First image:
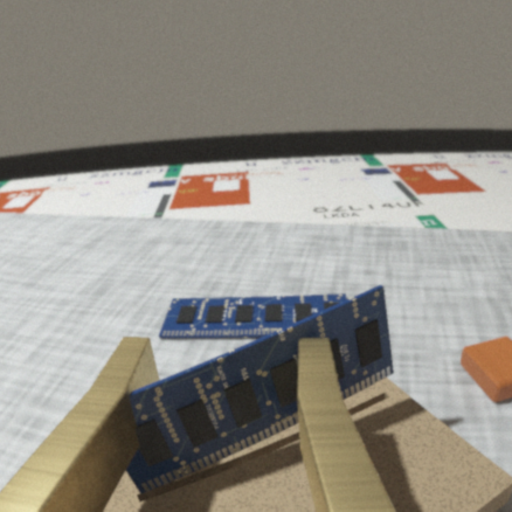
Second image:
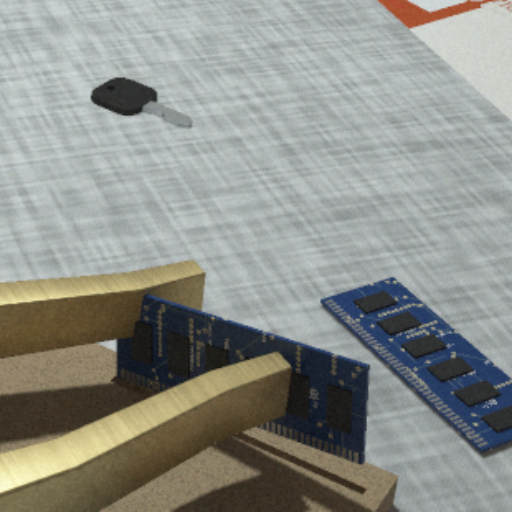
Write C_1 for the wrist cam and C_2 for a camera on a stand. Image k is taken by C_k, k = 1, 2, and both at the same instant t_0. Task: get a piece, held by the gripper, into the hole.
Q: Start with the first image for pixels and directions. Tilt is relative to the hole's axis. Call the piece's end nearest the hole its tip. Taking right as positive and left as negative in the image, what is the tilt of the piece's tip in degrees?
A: 9°
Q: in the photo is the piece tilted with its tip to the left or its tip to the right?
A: right
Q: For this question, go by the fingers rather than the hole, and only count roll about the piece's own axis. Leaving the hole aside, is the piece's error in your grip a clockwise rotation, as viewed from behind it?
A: No
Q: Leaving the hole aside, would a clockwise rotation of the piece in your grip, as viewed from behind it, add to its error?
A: No
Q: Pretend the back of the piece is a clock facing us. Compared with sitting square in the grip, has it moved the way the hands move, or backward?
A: It has moved backward, 28°.
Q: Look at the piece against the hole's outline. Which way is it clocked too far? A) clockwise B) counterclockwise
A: A
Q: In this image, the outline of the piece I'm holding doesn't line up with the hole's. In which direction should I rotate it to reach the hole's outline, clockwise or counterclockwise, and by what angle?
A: Counterclockwise, 3°.
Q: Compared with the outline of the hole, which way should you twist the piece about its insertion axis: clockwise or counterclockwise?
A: Twist it counterclockwise.
